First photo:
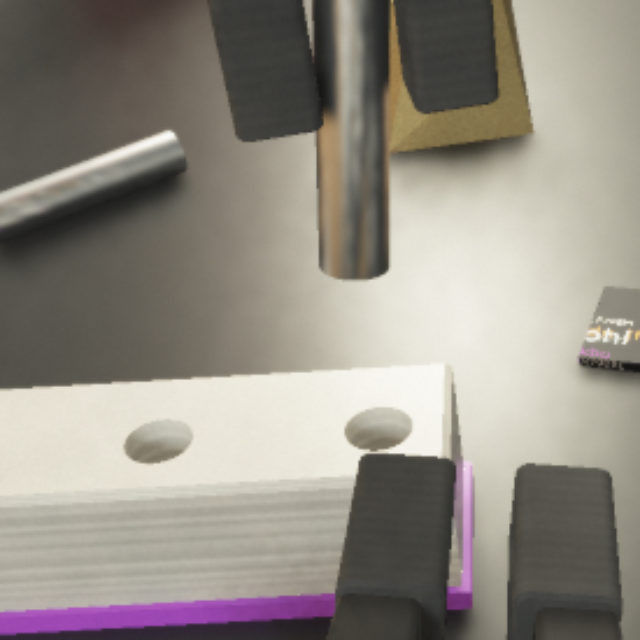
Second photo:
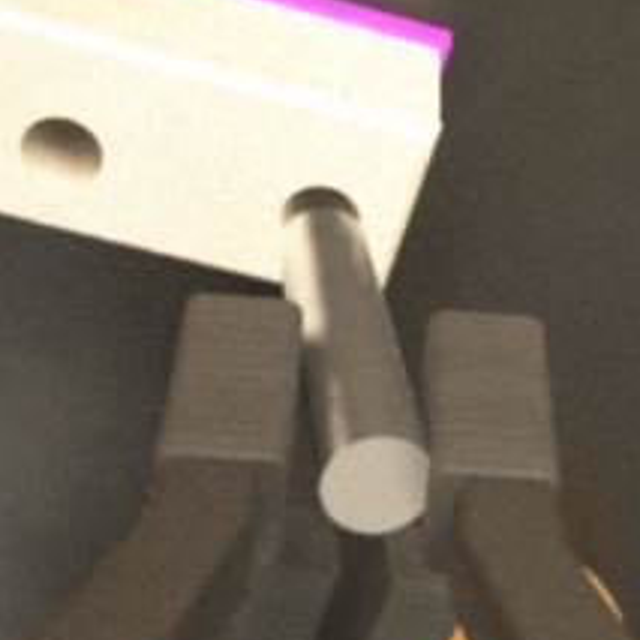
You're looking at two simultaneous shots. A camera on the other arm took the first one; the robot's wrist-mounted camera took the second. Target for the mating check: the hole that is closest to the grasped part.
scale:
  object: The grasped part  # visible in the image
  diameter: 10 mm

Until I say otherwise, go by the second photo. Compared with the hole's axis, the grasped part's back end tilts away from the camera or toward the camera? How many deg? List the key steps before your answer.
Leading end at (322, 248)
30 mm back along its center line: (355, 387)
If it were straight, that would be at (307, 420)
The difference has a component of 32.9 px toward the camera
At about 8.17 px/mm, that's 32.9 / 8.17 = 4.0 mm
Its back end leans asin(4.0 / 30) = 8° that way, so its leading end points away from the camera
=> 8 deg toward
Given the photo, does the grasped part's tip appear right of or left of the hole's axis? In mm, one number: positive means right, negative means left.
0.6
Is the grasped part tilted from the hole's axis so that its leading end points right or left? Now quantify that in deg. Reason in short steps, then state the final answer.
Leading end at (322, 248)
30 mm back along its center line: (355, 387)
If it were straight, that would be at (307, 420)
The difference has a component of 44.2 px right
At about 10.49 px/mm, that's 44.2 / 10.49 = 4.2 mm
Its back end leans asin(4.2 / 30) = 8° that way, so its leading end points left
=> 8 deg left
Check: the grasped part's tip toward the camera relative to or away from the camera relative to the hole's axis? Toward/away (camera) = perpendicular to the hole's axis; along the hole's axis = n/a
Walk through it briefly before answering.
The second photo: leading end at (322, 248), hole at (320, 220)
The first photo: leading end at (354, 266), hole at (378, 428)
Let g be the gap along the axis, d the offset away from the second photo's camera, and s the offset to the right in the second photo
s ≈ 0.6 mm
In the second photo it looks 3.1 mm out along the axis: 0.54 g + 0.84 d = 3.1
In the first photo it looks 23.3 mm out along the axis: 0.78 g - 0.63 d + 0.02 s = 23.3
Solving: g = 21.6 mm, d = -10.2 mm
=> toward
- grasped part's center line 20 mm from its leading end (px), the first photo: (352, 128)
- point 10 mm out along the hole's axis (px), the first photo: (369, 374)
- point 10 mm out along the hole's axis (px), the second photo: (316, 264)
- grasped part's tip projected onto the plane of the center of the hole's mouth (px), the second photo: (331, 151)
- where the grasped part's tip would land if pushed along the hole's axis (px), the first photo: (374, 387)
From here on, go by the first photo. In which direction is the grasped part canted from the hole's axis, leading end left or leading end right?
left
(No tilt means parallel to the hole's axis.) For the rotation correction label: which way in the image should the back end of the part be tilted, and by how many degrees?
Left, 8°
